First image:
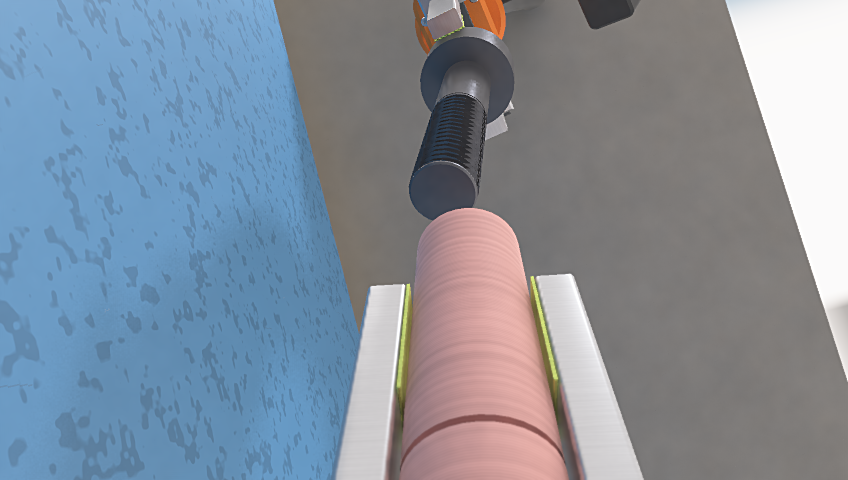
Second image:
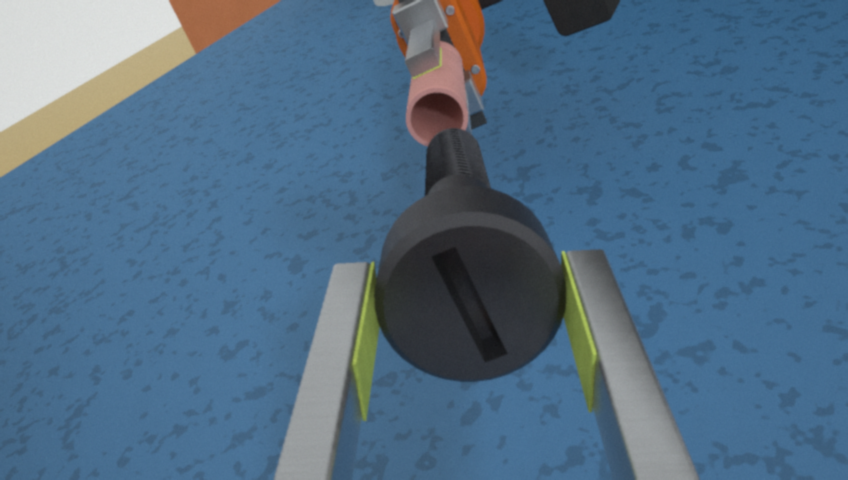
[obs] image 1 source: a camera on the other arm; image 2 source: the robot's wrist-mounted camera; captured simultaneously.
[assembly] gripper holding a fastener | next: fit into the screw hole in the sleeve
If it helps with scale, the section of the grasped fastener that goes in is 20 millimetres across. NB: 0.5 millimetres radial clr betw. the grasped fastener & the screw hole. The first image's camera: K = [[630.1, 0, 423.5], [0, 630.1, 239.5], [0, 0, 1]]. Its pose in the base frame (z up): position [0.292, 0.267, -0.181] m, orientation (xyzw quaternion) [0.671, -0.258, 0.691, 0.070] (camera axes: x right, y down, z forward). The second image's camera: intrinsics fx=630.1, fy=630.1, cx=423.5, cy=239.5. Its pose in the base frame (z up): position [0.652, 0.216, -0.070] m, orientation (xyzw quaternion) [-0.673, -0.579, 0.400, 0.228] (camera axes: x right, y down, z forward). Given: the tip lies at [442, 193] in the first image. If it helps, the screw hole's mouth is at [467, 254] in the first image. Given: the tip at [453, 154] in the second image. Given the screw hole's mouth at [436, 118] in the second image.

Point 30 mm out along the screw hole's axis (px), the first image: [464, 201]
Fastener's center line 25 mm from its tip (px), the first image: [451, 156]
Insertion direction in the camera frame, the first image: [-0.03, 0.47, -0.88]
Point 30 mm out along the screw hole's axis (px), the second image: [436, 146]
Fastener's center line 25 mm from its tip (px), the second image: [455, 174]
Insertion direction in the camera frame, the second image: [0.02, -0.50, 0.87]
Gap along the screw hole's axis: 27.7 mm
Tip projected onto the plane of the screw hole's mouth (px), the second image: [452, 127]
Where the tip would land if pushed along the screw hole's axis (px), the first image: [442, 241]
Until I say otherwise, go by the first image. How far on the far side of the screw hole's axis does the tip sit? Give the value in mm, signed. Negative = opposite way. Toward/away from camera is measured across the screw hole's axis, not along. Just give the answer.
-3.7
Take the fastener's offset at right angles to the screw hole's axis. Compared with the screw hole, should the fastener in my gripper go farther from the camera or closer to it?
It should go farther from the camera.
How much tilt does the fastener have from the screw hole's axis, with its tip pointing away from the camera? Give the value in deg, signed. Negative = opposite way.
+4
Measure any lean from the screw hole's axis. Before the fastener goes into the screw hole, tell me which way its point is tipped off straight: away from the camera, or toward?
Away
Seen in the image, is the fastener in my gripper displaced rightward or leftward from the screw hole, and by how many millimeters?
Leftward, 6.0 mm
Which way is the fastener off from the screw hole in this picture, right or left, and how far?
Left, 6.0 mm
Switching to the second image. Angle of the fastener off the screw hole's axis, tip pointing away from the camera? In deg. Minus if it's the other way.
+7
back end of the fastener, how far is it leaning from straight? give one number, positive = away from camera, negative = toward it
-7°
